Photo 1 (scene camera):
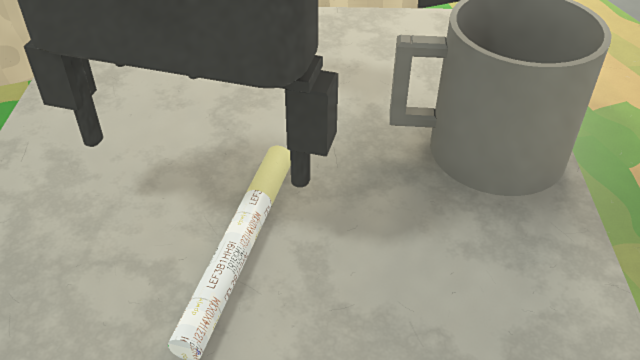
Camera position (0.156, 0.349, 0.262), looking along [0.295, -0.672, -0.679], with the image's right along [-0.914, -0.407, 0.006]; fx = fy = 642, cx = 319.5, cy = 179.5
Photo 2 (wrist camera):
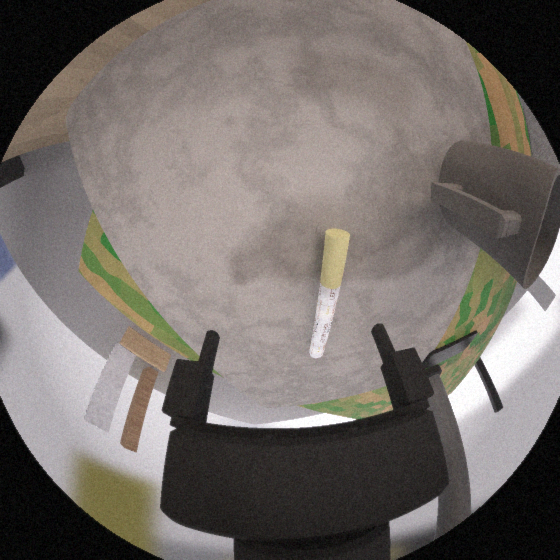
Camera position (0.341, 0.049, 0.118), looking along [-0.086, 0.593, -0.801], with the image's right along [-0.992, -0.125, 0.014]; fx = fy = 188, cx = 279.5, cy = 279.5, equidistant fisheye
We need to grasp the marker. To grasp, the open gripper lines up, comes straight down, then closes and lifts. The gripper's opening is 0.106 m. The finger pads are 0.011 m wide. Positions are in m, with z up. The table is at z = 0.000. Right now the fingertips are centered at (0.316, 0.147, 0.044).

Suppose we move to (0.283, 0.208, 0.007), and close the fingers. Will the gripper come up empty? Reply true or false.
false

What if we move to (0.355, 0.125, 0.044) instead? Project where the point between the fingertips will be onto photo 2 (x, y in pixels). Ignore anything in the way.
(236, 305)

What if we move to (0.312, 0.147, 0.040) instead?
(303, 330)
